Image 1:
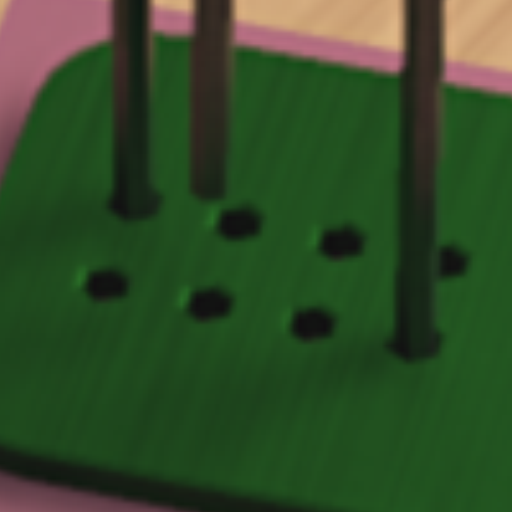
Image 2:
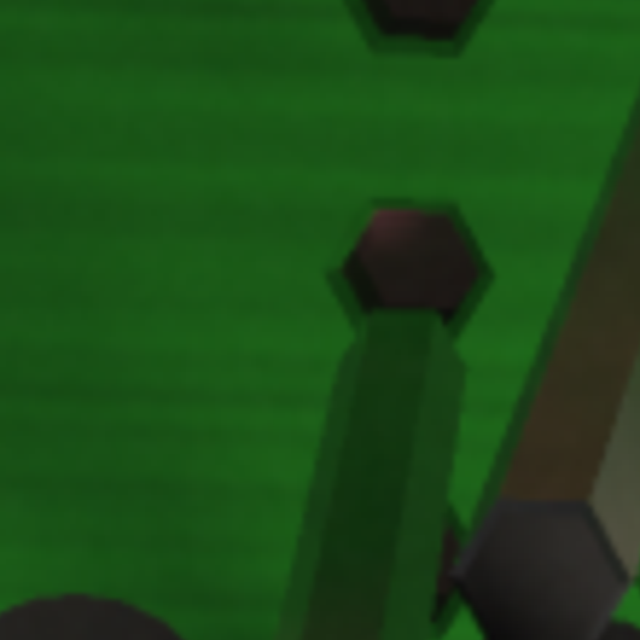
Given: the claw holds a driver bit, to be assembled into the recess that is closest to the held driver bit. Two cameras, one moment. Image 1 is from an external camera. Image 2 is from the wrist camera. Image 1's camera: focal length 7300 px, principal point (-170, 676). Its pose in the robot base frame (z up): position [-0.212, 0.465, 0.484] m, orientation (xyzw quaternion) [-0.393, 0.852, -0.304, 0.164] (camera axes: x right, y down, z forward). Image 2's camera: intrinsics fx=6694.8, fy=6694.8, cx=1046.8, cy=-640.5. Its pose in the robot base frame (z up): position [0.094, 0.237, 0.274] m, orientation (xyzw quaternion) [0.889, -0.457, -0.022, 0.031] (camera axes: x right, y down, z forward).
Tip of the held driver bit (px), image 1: (209, 190)
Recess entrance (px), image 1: (207, 301)
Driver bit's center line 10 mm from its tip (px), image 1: (211, 82)
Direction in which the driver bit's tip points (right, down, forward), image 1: [0.02, 0.69, 0.72]
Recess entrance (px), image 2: (408, 274)
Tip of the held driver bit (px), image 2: (402, 364)
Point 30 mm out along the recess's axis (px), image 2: (256, 575)
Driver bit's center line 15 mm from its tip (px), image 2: (373, 519)
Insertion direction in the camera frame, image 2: [0.01, -0.07, 1.00]
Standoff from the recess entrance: 10.2 mm
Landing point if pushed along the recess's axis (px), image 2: (445, 274)
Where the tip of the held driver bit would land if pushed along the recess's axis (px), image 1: (210, 291)

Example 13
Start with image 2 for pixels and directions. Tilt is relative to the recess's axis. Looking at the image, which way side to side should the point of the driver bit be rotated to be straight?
Right

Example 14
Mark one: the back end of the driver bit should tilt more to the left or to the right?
left

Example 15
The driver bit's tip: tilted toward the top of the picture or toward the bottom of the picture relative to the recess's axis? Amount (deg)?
0°

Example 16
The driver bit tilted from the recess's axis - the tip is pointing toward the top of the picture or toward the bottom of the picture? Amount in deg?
0°

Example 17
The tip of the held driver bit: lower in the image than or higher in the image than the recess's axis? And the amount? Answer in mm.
0.0 mm
